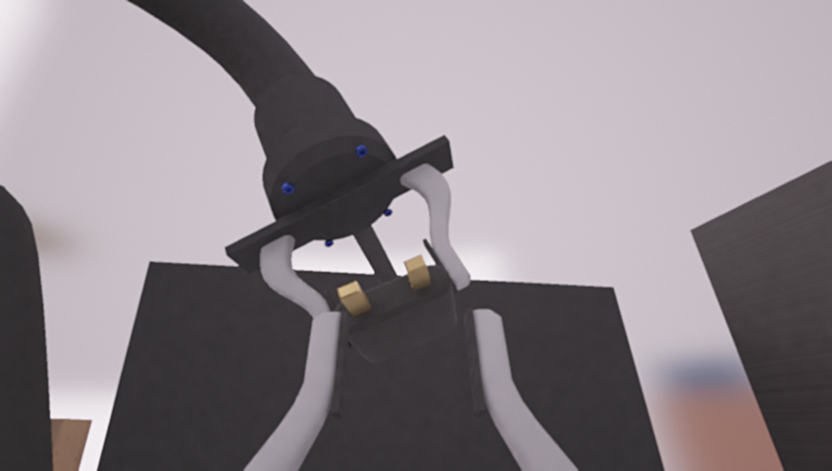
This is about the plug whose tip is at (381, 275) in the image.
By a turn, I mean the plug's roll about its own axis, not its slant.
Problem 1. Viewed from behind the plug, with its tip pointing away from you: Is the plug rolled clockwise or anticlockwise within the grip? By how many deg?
5° anticlockwise
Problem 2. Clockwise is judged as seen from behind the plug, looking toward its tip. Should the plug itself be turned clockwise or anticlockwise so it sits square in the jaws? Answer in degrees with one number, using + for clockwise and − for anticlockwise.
5
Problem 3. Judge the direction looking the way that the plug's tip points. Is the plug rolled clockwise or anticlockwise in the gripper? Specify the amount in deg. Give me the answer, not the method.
5° anticlockwise
